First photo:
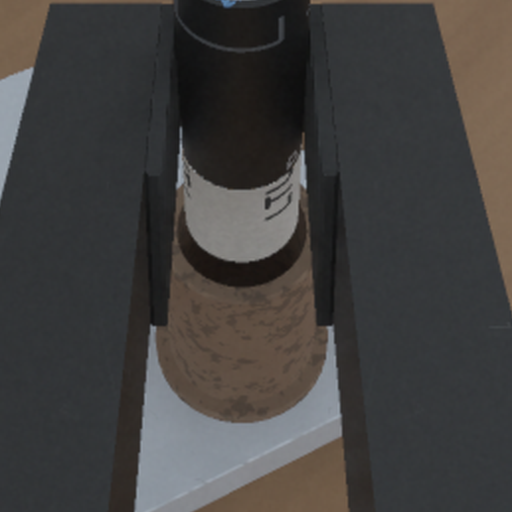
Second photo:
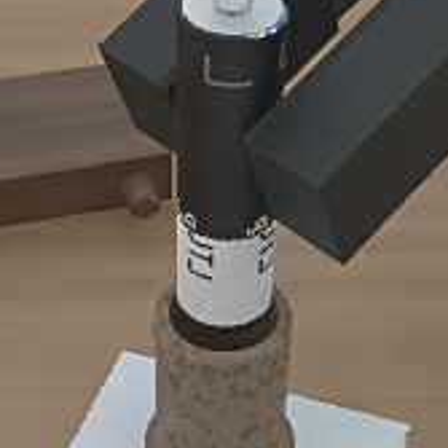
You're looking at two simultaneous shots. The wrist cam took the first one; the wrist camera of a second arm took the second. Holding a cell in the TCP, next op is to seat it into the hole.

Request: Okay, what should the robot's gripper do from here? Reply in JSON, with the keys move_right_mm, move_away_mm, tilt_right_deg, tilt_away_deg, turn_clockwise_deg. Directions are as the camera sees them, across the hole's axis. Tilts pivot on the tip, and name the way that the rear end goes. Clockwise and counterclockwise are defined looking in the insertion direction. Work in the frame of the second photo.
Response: {"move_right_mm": 0.0, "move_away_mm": 0.0, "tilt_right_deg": 0, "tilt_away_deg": 0, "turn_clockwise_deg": 0}
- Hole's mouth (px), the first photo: [241, 228]
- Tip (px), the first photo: [241, 213]
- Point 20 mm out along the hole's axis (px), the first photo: [241, 141]
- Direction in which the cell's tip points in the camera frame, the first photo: [0.00, 0.66, 0.75]
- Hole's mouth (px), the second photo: [223, 313]
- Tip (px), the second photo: [224, 294]
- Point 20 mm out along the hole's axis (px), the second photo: [226, 211]
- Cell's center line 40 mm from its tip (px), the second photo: [230, 72]
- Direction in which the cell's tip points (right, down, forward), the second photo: [-0.06, 0.70, 0.71]
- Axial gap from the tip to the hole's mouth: 4 mm
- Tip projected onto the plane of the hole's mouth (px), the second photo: [223, 313]
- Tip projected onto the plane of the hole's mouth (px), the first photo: [241, 228]
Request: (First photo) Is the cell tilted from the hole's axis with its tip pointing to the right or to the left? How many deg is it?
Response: 0.0°
